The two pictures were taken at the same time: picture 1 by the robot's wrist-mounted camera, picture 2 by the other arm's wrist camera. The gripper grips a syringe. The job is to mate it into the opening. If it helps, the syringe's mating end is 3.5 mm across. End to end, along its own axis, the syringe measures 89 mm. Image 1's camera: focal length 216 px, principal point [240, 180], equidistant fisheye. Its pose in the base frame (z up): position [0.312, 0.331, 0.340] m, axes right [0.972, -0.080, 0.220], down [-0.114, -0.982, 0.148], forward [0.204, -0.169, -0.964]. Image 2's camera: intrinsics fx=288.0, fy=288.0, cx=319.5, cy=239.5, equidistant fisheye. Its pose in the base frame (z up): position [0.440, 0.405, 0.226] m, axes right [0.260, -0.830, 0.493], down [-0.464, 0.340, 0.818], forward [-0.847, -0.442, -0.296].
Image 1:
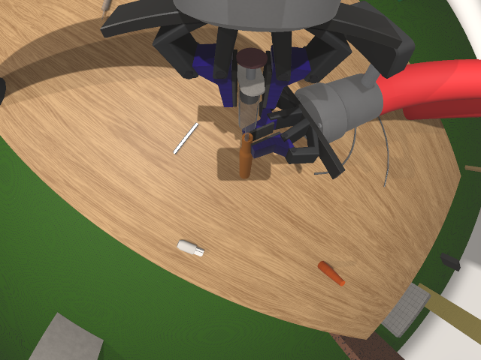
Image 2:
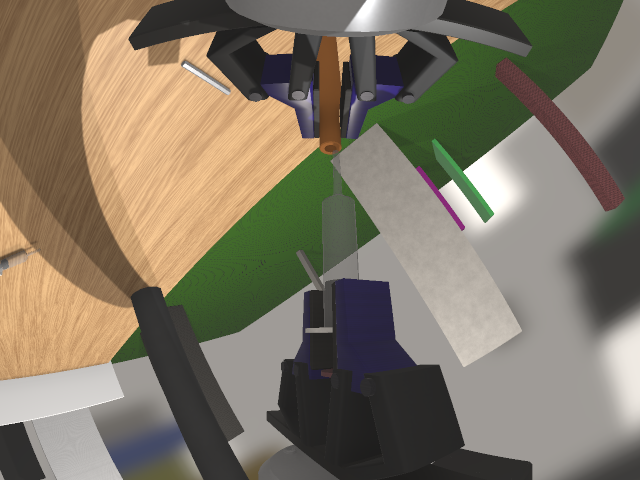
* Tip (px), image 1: [246, 140]
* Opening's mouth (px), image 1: [247, 137]
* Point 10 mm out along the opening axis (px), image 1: [248, 131]
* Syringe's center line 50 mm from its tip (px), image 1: [248, 103]
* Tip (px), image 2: [335, 152]
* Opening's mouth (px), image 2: [330, 148]
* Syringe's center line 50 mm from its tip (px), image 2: [340, 264]
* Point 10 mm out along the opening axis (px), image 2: [331, 167]
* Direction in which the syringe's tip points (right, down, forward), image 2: [-0.01, -0.94, 0.33]
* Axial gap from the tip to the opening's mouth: 0.2 mm
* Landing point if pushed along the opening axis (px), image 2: [335, 151]
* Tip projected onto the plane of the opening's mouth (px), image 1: [246, 140]
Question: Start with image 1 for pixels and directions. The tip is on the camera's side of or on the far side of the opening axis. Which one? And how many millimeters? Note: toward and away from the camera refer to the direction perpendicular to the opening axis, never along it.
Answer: Camera's side, 3.2 mm
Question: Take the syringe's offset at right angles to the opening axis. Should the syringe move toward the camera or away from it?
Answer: away
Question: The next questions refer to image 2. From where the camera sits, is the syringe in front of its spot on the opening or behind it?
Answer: behind
